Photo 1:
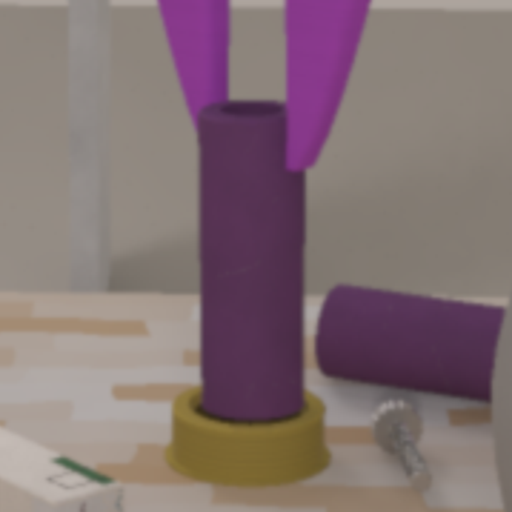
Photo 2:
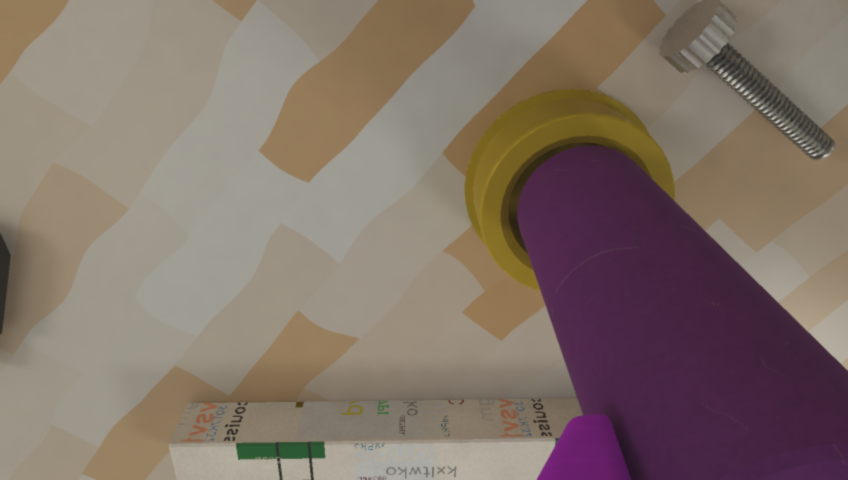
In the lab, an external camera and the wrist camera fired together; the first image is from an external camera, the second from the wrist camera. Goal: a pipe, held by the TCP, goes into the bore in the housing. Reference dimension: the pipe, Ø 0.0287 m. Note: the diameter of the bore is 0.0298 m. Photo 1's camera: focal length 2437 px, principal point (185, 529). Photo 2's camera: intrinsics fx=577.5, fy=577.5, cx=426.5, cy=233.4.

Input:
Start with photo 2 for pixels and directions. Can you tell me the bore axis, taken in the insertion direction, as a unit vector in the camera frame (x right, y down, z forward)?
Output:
[-0.03, -0.43, 0.90]
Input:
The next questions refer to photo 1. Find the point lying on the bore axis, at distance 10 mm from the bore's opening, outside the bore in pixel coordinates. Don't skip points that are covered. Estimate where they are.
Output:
(249, 370)
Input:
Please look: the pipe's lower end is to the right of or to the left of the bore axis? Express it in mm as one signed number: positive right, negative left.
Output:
1.2
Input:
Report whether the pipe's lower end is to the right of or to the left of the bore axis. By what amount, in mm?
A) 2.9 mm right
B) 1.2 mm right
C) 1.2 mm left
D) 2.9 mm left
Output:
B
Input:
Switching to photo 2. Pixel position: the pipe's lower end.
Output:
(583, 209)
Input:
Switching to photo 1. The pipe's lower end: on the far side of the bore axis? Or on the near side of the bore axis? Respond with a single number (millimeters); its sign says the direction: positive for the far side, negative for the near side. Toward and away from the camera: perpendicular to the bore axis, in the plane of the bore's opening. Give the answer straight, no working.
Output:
-0.3
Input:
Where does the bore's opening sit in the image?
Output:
(248, 404)
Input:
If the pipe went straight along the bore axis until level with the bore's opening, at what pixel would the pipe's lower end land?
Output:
(252, 405)
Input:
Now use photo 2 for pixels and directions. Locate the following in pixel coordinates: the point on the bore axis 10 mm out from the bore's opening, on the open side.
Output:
(590, 230)
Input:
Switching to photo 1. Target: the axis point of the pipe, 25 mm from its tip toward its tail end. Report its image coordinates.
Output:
(252, 315)
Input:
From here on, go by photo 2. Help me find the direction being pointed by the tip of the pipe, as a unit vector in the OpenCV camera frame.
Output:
[0.00, -0.43, 0.90]
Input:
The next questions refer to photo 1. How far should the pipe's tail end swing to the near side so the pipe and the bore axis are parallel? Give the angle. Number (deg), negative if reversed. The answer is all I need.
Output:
1
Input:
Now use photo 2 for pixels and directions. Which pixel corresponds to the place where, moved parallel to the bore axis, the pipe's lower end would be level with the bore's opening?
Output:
(582, 208)
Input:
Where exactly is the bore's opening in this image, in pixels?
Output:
(577, 211)
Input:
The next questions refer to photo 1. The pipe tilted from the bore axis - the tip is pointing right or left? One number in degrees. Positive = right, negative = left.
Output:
1
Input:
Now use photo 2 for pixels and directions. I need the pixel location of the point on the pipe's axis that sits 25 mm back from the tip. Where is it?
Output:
(617, 264)
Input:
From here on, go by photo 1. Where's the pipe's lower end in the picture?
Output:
(252, 402)
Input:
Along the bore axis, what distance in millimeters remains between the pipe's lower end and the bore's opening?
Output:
0.6 mm
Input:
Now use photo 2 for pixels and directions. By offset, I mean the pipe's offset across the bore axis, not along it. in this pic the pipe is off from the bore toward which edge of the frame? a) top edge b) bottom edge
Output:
a
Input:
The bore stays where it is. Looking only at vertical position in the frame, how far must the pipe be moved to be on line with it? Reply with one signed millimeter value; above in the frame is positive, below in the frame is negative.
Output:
-0.6 mm
